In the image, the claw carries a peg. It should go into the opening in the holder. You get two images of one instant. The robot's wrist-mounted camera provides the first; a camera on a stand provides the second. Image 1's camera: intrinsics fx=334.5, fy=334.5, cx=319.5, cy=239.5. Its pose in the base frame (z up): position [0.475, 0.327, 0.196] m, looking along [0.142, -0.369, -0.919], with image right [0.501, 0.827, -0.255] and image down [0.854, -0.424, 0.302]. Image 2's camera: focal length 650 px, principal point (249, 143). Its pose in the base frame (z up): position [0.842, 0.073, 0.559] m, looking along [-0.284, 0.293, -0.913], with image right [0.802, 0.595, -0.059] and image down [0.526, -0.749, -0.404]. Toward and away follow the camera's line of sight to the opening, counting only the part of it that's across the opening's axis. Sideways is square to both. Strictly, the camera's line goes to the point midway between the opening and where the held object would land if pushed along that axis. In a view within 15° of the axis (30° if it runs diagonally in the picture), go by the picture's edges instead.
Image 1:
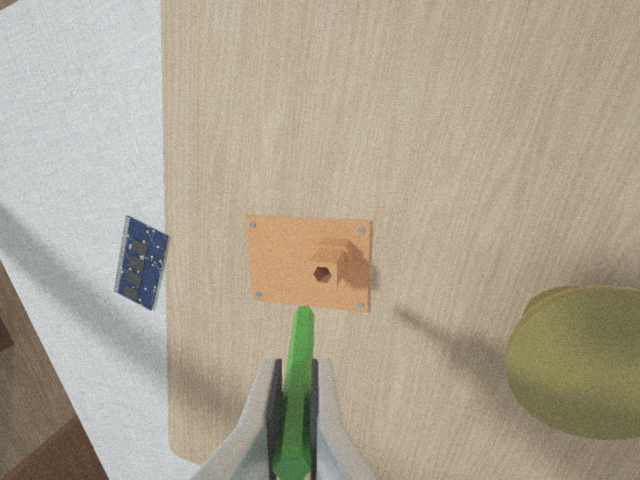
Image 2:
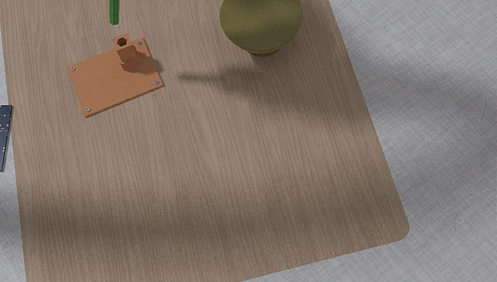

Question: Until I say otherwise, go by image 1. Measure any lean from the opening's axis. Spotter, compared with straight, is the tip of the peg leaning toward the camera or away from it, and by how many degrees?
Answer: Away from the camera, 9°

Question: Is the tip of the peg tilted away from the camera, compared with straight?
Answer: Yes

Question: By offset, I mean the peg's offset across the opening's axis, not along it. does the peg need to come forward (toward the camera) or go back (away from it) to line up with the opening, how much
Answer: forward, 2 mm

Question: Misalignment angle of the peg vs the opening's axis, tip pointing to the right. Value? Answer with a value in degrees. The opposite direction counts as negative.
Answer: -13

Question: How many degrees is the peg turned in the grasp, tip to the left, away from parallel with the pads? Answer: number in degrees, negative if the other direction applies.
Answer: 0

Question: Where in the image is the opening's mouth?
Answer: (322, 274)

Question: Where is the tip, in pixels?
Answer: (304, 313)

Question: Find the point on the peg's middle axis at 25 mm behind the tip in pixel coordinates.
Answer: (301, 348)

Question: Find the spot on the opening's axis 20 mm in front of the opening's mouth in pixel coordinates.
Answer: (312, 291)

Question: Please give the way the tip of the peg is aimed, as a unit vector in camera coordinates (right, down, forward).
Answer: [-0.01, -0.29, 0.96]

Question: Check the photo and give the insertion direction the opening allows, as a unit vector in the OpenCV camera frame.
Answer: [0.25, -0.30, 0.92]

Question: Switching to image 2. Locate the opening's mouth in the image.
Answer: (122, 41)

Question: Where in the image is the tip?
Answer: (114, 21)

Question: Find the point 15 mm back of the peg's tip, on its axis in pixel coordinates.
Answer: (114, 10)

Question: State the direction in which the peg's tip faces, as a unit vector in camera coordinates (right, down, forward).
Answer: [-0.17, 0.51, 0.84]

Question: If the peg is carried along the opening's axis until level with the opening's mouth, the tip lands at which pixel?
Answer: (123, 43)

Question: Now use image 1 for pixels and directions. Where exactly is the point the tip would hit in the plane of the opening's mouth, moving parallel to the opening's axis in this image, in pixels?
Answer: (324, 279)
